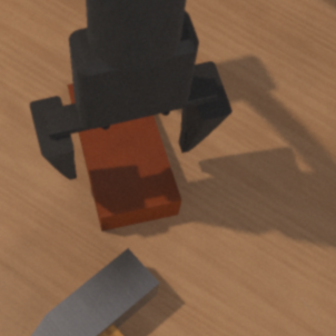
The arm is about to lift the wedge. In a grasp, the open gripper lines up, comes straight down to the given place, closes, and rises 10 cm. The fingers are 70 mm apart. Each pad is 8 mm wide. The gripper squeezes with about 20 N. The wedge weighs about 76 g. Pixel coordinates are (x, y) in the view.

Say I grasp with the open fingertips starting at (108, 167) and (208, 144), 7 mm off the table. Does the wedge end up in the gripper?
No.
